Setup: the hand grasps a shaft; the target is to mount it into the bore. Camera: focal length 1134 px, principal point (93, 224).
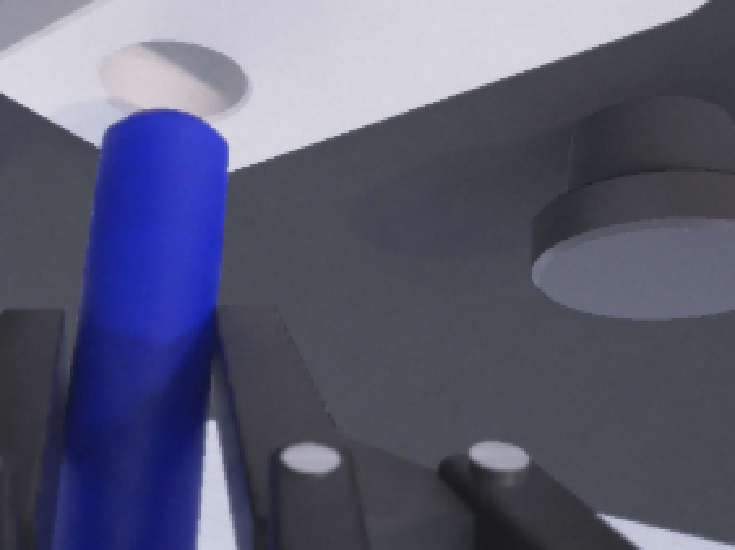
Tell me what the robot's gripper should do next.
It's lined up and straight, so guide it straight in.
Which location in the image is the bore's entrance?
(172, 85)
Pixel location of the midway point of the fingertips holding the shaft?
(139, 357)
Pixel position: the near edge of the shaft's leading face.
(169, 108)
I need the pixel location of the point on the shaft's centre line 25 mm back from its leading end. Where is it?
(147, 313)
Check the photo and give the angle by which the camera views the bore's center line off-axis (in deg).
58
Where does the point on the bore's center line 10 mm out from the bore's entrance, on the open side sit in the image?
(165, 152)
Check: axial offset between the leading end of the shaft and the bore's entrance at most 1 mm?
no
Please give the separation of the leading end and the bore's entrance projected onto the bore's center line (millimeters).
7.1
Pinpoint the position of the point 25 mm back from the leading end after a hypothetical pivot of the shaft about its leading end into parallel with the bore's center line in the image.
(147, 313)
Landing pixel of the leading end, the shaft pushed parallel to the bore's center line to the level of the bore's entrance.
(171, 86)
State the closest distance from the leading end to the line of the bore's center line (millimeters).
0.1
